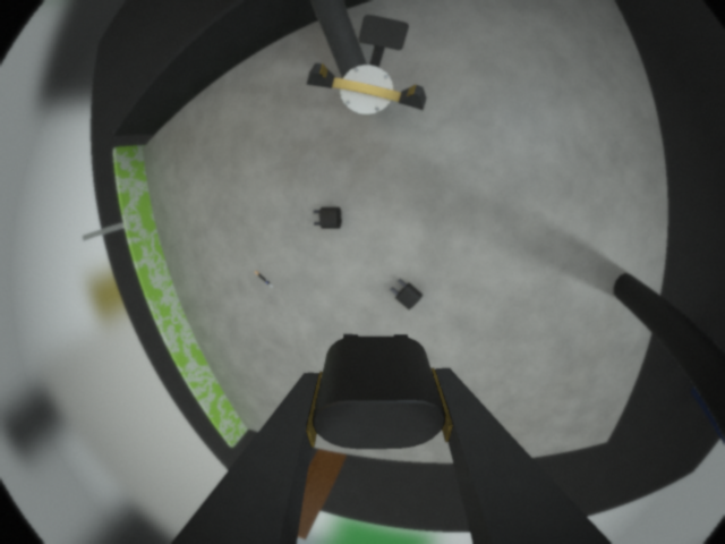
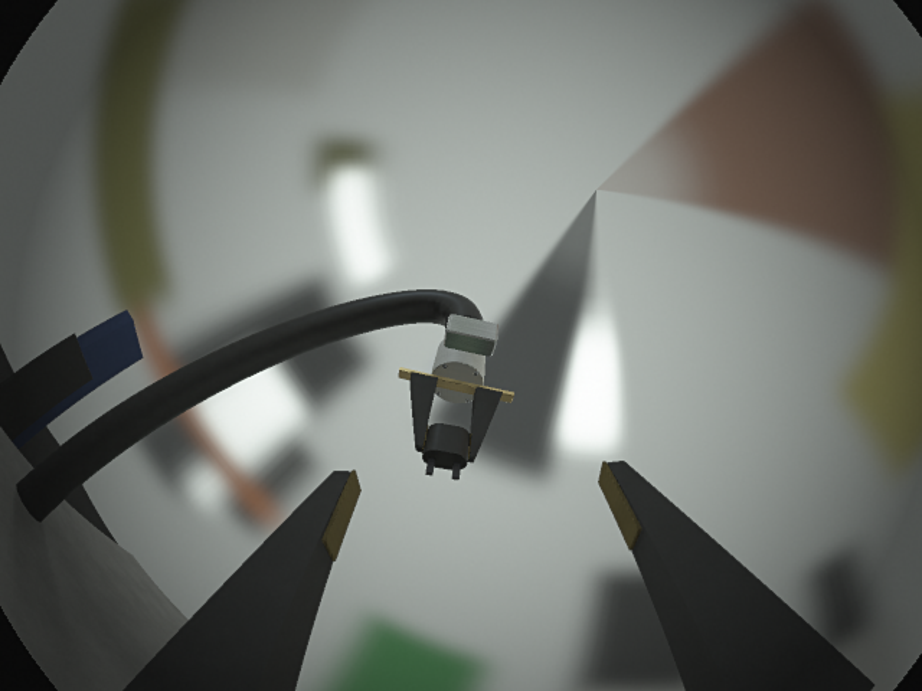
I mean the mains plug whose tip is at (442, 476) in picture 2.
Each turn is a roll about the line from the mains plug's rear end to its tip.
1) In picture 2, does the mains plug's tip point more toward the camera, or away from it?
toward
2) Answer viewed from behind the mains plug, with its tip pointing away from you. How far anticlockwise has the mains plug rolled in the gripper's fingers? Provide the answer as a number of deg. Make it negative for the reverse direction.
-3
